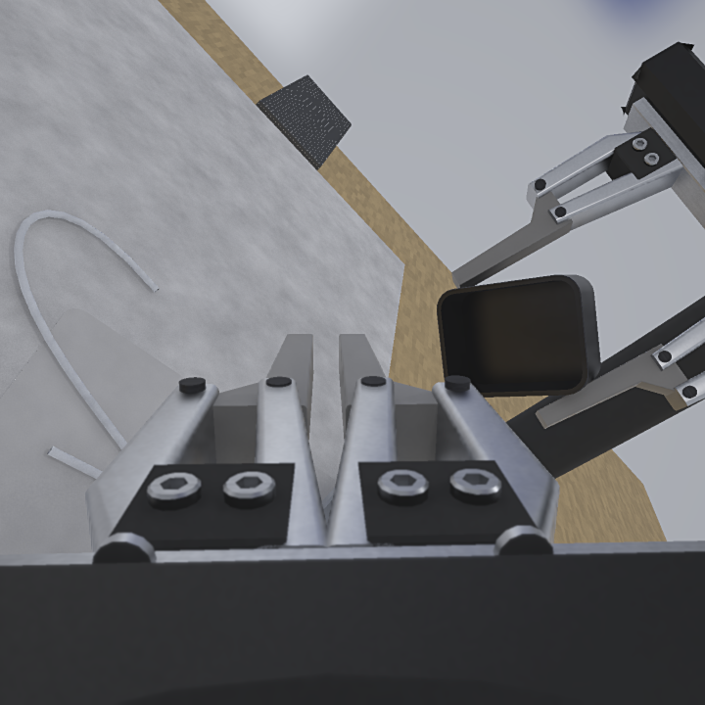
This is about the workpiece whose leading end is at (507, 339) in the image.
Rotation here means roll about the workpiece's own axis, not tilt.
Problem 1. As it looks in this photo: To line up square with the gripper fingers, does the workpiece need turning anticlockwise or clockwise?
Anticlockwise
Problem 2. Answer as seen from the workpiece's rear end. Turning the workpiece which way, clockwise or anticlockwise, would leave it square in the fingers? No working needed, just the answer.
Clockwise
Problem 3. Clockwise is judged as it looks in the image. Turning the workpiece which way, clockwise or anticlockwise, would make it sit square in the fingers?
Anticlockwise
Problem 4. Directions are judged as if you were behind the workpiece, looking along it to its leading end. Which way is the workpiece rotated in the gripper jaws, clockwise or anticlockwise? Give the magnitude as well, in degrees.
28.8° anticlockwise
